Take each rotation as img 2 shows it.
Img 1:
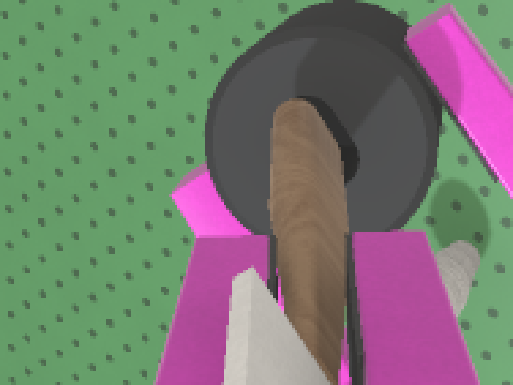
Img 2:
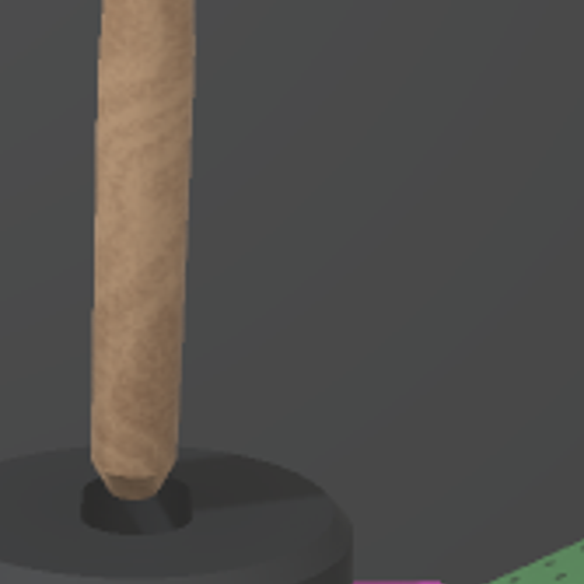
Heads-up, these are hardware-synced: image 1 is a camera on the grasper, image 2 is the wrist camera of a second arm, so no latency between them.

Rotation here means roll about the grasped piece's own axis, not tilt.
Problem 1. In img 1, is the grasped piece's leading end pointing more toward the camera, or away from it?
Away
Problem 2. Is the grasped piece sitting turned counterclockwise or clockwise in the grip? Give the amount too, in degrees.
29° counterclockwise
